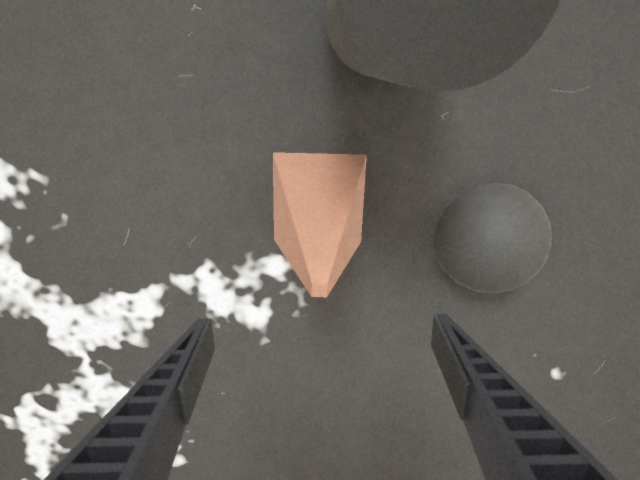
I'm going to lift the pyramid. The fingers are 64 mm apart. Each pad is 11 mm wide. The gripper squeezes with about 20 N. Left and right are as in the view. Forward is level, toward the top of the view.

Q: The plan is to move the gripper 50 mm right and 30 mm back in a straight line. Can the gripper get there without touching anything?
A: Yes.
